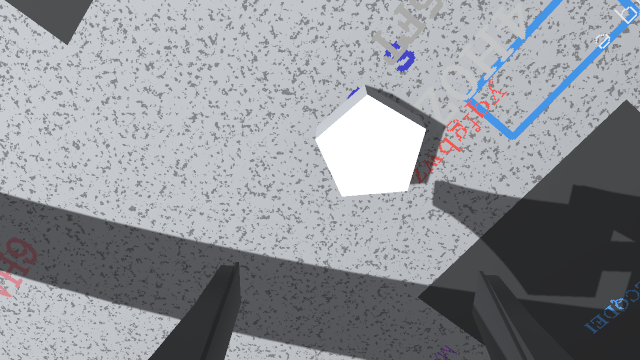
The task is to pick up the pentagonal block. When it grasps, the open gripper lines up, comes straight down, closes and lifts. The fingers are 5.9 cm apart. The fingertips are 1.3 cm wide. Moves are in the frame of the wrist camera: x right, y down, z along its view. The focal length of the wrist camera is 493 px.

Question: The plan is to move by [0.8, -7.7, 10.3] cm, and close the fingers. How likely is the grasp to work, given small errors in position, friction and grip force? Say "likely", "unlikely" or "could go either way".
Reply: unlikely

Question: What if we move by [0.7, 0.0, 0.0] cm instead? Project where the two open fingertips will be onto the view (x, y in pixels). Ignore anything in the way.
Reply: [267, 283] and [502, 292]
